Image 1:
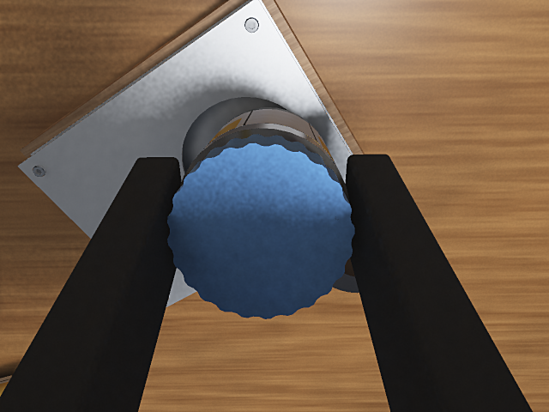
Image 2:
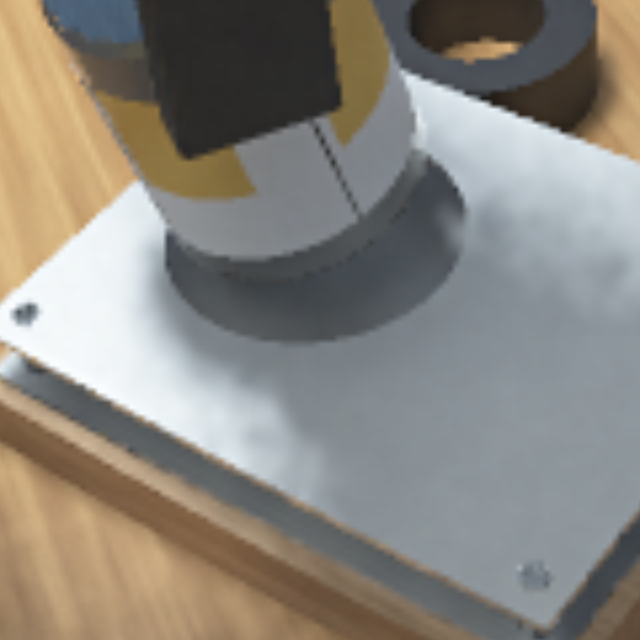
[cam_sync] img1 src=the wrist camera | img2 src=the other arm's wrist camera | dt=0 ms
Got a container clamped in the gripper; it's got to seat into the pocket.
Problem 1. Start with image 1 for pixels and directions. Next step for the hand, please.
Tilt the container's back end 2° right and 13° farther from the camera, pivoting on its leading end. Shift the container 7.3 mm left. Then slide it straight in.
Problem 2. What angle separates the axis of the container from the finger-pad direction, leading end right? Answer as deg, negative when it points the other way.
2
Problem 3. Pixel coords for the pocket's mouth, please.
x=247, y=161
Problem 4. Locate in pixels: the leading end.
x=268, y=168
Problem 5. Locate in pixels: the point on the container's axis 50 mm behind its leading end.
x=263, y=213
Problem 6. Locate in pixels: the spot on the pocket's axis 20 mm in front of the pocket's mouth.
x=245, y=188
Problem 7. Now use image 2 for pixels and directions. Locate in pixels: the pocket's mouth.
x=315, y=231
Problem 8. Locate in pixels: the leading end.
x=298, y=180
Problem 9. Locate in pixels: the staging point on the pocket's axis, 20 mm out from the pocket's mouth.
x=298, y=133
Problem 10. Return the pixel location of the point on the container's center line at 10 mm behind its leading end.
x=277, y=138
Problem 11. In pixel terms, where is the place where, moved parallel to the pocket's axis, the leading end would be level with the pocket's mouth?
x=302, y=200
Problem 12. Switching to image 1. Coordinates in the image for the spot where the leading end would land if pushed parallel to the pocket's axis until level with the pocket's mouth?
x=268, y=163
